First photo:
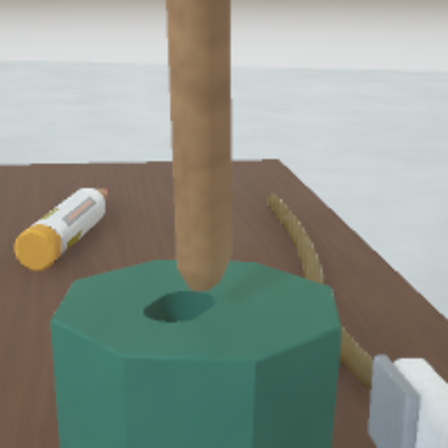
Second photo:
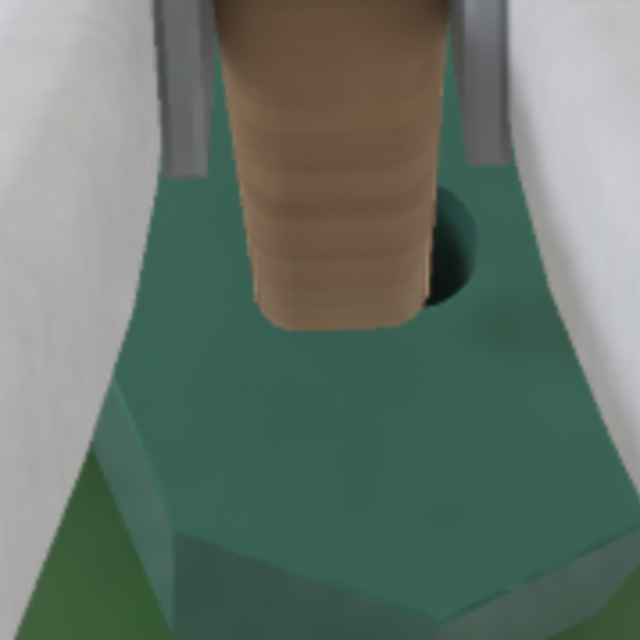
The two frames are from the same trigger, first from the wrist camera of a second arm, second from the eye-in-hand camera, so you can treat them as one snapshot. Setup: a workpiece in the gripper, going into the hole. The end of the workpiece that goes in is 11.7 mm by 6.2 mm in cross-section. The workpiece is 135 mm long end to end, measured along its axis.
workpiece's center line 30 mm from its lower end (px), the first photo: [200, 83]
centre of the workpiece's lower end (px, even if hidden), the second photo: [342, 302]
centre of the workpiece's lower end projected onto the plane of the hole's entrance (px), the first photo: [204, 317]

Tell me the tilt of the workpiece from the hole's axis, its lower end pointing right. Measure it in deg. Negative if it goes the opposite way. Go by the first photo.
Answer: 2

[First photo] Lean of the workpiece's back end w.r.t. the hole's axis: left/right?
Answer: left
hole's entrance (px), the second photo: [373, 244]
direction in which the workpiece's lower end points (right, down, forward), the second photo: [-0.04, 0.45, 0.89]
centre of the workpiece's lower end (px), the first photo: [205, 282]
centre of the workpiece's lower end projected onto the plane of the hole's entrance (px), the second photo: [337, 326]
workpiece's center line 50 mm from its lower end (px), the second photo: [332, 12]

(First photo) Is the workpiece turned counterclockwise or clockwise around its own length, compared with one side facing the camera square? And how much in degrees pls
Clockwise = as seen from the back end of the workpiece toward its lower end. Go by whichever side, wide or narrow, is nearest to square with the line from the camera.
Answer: clockwise, 26°
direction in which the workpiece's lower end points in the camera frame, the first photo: [0.03, 0.87, 0.50]

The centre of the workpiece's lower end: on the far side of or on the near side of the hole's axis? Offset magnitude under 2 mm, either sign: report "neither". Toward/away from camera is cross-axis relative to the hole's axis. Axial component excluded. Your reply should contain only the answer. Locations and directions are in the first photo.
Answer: near side

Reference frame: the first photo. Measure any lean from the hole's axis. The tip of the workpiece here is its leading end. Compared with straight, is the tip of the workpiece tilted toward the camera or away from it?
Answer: The tip is tilted 4° away from the camera.

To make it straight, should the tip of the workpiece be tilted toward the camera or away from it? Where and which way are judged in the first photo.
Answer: The tip should be tilted 4° toward the camera.
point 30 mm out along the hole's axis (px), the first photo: [179, 118]
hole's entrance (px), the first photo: [180, 305]
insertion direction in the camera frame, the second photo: [-0.11, 0.45, 0.88]
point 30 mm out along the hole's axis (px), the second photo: [409, 90]

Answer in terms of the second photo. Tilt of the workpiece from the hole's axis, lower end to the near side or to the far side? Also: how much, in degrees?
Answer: far side, 1°
